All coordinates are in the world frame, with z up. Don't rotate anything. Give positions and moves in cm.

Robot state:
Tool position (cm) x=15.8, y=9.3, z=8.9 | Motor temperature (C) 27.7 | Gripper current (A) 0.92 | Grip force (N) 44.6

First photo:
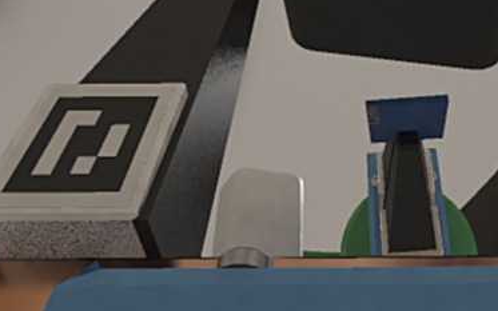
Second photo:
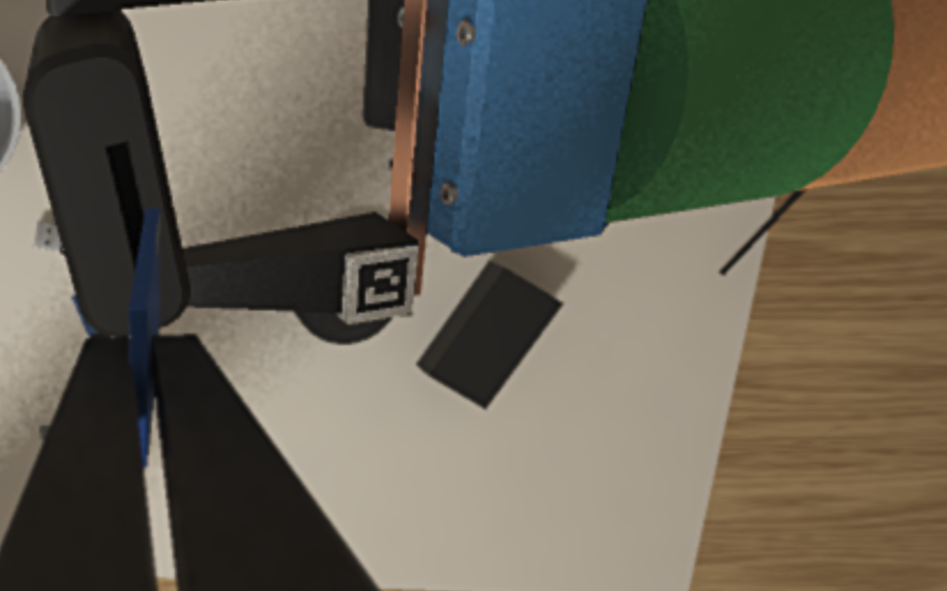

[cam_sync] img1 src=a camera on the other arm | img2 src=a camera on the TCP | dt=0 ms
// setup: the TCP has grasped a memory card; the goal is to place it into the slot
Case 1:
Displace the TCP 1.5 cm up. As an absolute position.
x=15.8, y=9.3, z=10.4
